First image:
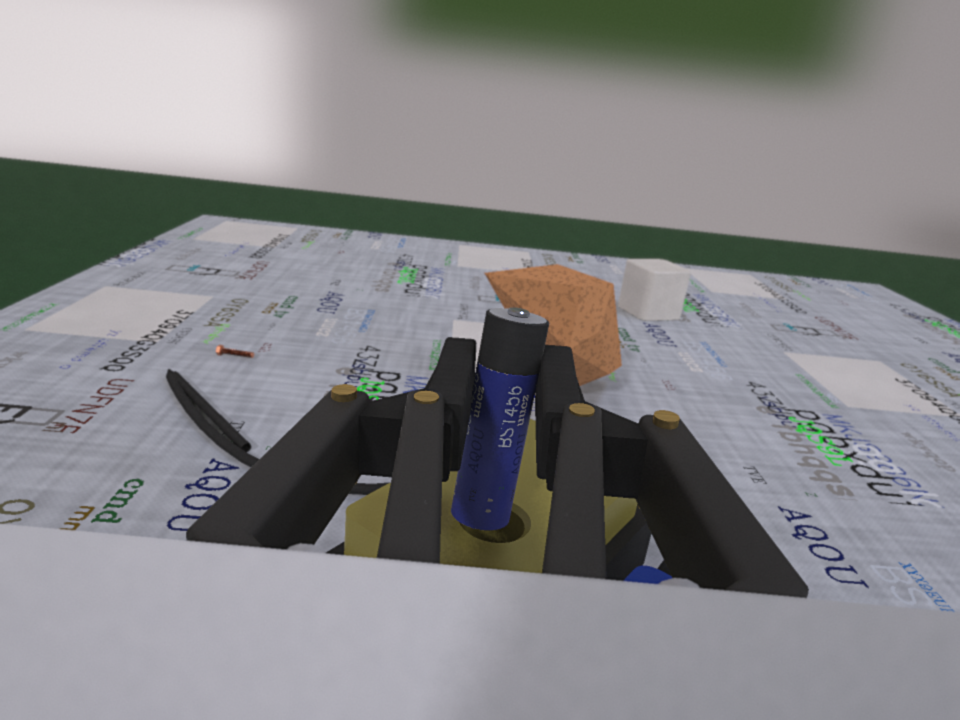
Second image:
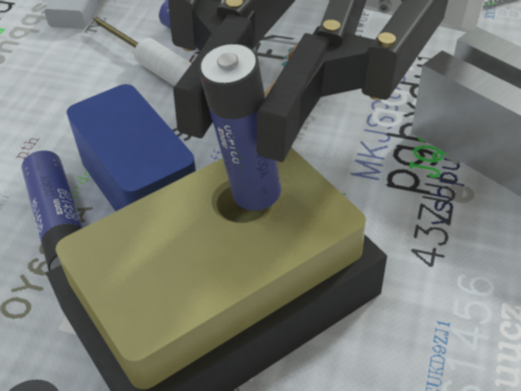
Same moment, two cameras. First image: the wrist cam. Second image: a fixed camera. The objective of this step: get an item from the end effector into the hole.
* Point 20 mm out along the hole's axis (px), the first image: (504, 448)
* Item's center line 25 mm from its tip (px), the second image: (244, 134)
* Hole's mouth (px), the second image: (242, 199)
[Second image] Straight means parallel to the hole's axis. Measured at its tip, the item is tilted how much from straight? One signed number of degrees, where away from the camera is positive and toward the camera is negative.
+5°
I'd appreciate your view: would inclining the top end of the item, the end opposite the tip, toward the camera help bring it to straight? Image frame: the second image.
No
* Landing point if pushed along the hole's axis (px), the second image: (257, 196)
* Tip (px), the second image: (257, 191)
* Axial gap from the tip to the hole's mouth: 2.3 mm
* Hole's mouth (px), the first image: (494, 519)
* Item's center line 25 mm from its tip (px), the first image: (498, 419)
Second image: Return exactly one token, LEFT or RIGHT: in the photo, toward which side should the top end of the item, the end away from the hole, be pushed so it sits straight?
RIGHT
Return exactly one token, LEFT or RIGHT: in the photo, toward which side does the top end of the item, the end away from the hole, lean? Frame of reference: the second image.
LEFT
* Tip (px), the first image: (479, 515)
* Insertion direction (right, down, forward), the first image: [-0.11, 0.92, 0.38]
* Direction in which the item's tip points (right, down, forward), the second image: [0.13, 0.60, 0.79]
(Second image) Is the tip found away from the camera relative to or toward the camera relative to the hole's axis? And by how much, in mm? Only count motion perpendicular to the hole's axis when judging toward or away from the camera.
Away, 0.7 mm
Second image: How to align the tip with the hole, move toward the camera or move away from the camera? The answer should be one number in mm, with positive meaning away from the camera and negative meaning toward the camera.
-0.7
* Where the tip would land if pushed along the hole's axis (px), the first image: (478, 523)
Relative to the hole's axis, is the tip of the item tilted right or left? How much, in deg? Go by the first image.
Left, 3°
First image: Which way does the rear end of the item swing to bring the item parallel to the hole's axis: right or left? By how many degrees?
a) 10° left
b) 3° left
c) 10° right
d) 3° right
b
